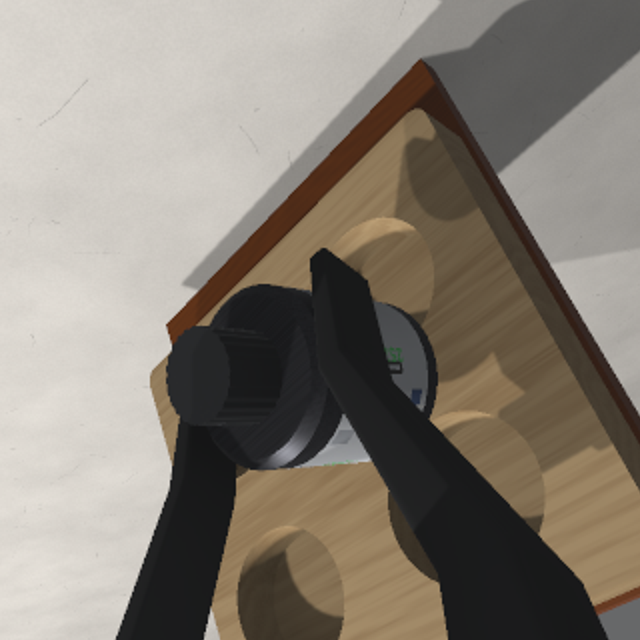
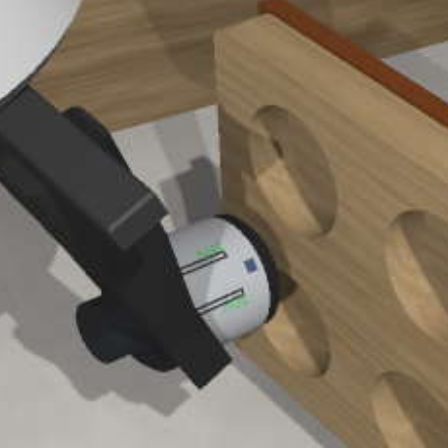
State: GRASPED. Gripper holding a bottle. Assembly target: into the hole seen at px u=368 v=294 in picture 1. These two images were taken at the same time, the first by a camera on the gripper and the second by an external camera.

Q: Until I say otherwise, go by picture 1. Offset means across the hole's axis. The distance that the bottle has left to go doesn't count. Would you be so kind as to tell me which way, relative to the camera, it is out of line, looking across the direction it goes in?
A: Toward the camera
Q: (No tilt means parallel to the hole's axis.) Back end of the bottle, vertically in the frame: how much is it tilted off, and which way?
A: 7°, down
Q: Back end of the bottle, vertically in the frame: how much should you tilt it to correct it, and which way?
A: 7°, up
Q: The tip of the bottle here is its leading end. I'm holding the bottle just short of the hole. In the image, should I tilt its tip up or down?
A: Down
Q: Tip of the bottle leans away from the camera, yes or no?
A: Yes
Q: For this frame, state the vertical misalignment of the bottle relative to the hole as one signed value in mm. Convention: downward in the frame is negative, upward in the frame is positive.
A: -18 mm
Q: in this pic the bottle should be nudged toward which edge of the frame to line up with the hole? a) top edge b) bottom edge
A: a
